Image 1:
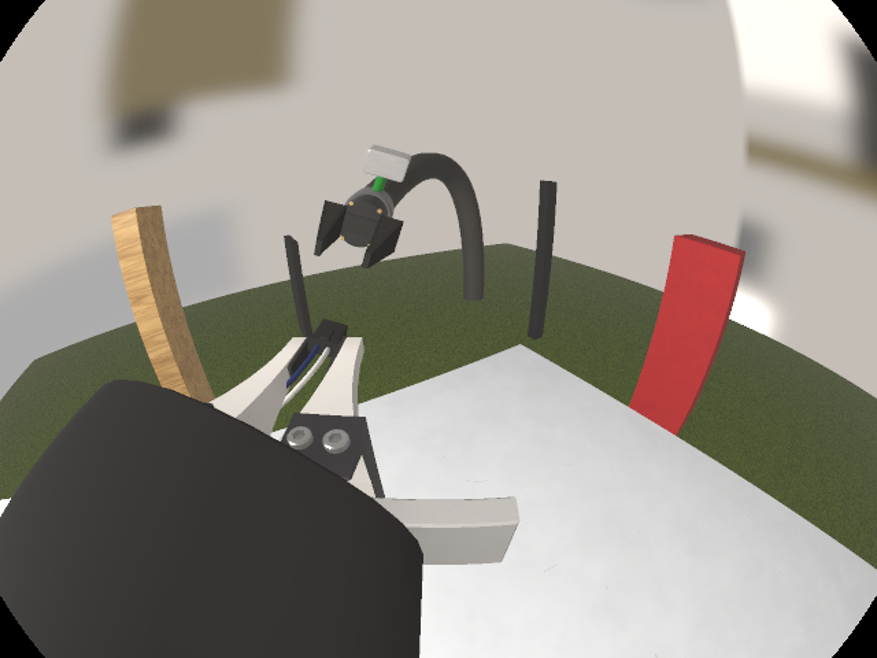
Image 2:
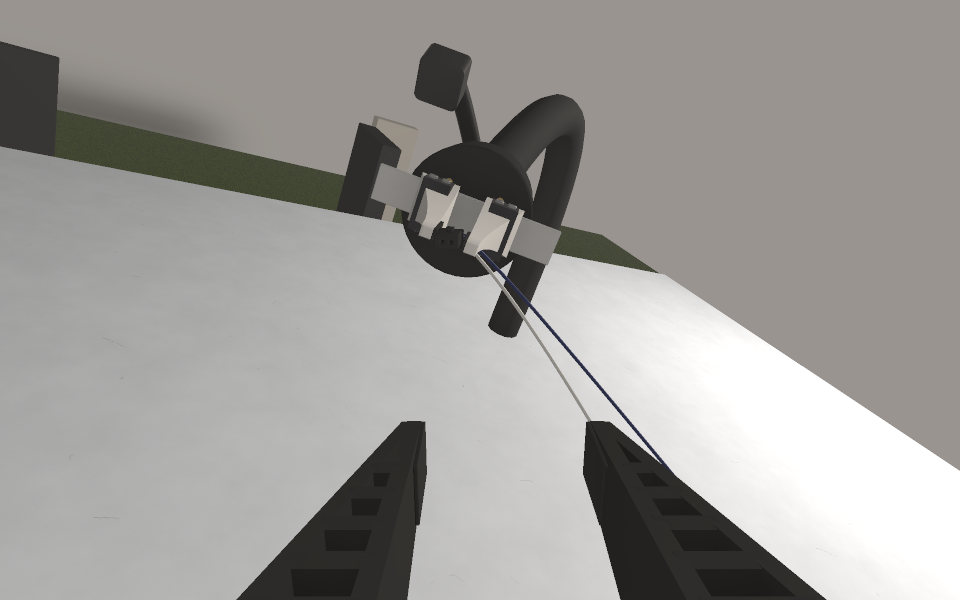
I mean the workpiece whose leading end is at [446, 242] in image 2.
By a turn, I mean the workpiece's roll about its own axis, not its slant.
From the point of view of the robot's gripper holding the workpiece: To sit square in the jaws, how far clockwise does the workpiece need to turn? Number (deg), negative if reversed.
-18

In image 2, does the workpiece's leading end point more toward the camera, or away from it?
toward

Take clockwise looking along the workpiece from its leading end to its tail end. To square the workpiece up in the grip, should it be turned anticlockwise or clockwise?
clockwise

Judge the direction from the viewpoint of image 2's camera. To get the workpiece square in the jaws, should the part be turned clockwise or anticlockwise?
clockwise
